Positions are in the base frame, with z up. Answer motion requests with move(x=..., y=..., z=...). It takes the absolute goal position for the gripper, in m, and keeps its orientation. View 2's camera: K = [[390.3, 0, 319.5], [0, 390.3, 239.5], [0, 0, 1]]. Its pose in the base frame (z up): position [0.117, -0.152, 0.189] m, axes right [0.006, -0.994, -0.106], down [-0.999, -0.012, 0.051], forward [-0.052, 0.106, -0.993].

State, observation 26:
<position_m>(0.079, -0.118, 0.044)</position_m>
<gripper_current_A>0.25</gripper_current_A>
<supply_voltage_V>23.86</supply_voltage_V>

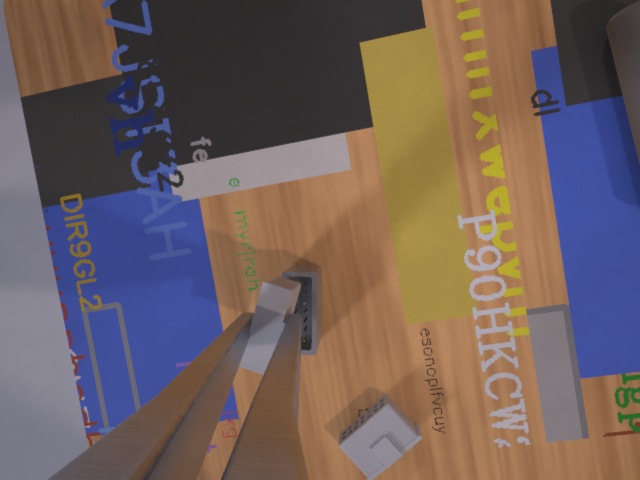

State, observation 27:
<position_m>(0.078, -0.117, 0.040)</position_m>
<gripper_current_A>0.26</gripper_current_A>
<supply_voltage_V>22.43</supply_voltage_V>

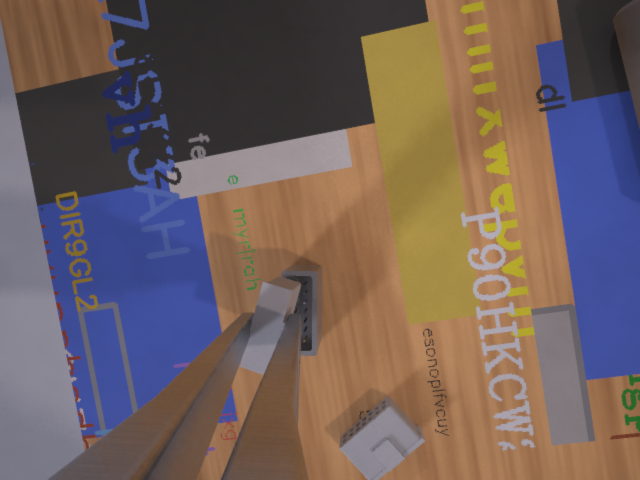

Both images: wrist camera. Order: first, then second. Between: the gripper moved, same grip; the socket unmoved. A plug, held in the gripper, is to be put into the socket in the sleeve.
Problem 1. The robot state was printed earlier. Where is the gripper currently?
(0.078, -0.117, 0.040)
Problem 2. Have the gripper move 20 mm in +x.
move(x=0.098, y=-0.117, z=0.040)
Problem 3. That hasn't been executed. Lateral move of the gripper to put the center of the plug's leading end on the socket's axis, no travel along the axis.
move(x=0.078, y=-0.125, z=0.040)
